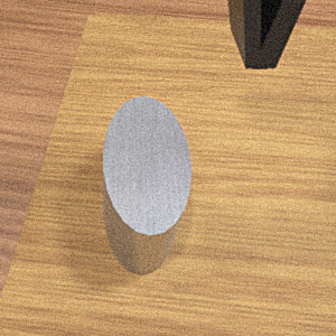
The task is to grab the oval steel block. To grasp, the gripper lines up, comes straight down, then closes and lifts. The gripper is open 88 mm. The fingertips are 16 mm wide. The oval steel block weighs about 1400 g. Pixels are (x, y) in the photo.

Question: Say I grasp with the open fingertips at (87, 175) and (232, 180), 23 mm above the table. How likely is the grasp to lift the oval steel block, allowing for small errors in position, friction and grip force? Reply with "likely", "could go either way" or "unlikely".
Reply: likely
